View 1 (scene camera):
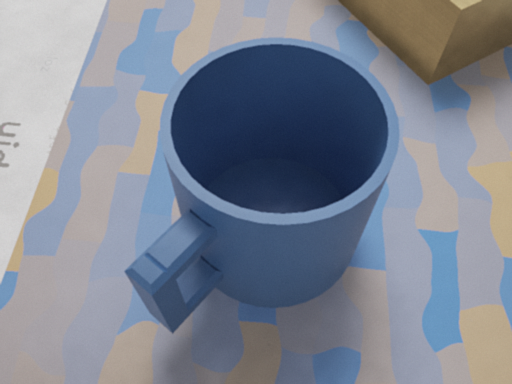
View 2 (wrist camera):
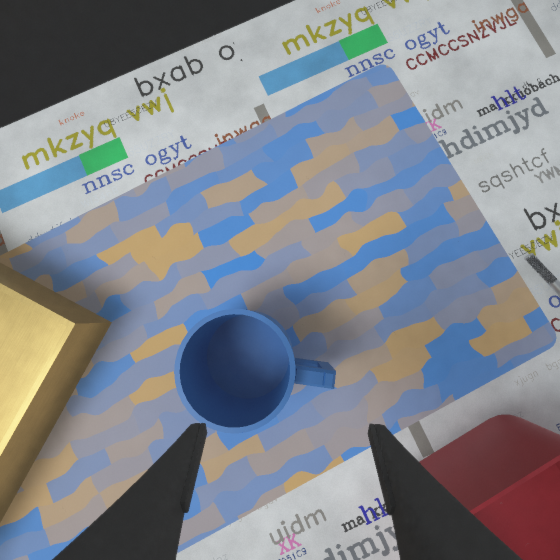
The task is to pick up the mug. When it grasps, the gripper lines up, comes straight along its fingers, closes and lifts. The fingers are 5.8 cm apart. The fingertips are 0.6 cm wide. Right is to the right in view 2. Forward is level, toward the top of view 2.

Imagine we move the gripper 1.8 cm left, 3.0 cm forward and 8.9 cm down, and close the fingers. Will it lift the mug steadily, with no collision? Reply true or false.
false

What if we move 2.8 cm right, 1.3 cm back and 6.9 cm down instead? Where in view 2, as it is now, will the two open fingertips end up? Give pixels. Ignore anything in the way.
(284, 409) and (387, 410)

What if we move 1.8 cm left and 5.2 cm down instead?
(196, 392) and (307, 393)

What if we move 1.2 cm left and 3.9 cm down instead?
(201, 400) and (322, 400)

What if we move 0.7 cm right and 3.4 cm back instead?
(225, 529) and (392, 531)
